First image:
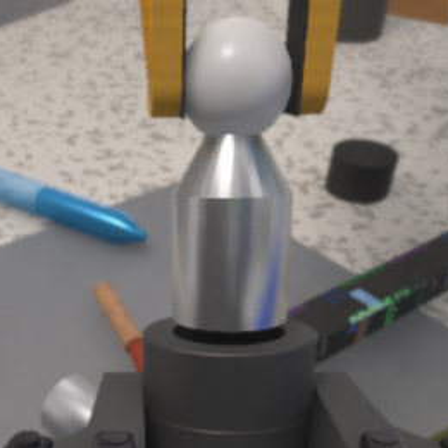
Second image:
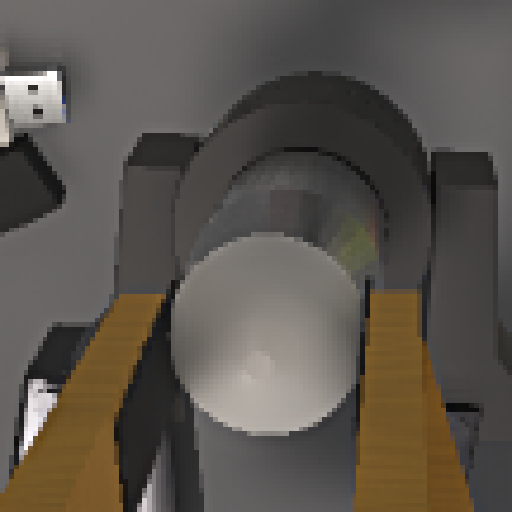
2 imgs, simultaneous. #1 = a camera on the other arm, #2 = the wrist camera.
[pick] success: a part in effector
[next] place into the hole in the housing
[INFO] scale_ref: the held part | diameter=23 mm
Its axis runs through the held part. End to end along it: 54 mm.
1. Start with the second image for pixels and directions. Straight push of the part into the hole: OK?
Yes. It's lined up and straight, so guide it straight in.
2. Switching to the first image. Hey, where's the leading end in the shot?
[228, 319]
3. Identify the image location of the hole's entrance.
[228, 330]
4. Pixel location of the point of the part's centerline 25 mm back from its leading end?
[232, 191]
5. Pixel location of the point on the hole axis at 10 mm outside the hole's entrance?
[229, 281]
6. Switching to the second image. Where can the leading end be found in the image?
[300, 236]
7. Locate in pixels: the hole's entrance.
[301, 231]
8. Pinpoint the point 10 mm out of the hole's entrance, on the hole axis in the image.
[295, 249]
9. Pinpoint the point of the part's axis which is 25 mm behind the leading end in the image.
[284, 285]
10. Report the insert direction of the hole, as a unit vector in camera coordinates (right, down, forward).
[-0.06, -0.18, 0.98]
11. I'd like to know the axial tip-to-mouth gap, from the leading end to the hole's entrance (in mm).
2.2 mm
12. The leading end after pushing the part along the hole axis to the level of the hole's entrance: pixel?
[301, 232]
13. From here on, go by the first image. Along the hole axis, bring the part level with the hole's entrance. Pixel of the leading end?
[228, 330]
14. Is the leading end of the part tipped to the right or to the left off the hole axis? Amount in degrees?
0 deg
